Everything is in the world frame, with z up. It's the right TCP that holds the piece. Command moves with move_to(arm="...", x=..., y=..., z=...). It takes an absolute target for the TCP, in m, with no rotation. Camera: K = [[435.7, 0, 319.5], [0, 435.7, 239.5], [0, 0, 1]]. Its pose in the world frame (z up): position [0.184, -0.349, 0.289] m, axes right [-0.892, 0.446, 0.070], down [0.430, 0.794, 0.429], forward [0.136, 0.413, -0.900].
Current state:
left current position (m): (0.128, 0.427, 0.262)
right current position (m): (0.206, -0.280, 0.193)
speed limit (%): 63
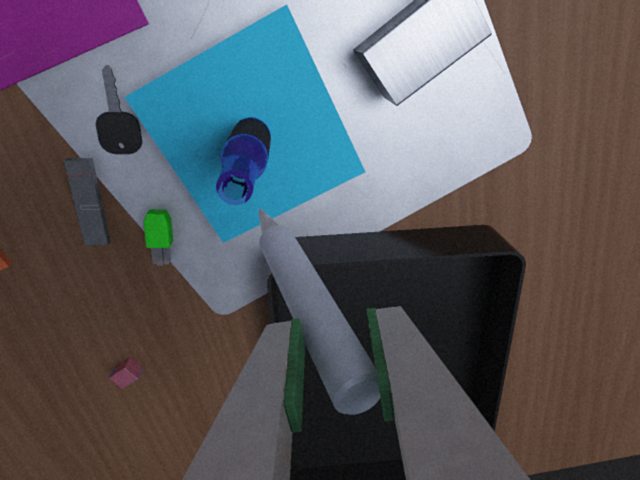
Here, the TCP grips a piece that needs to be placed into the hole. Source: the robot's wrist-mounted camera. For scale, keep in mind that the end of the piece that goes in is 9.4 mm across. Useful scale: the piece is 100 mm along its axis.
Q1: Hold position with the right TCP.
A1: move_to(arm="right", x=0.206, y=-0.280, z=0.193)
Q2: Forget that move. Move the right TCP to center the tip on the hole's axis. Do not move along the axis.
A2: move_to(arm="right", x=0.213, y=-0.291, z=0.193)
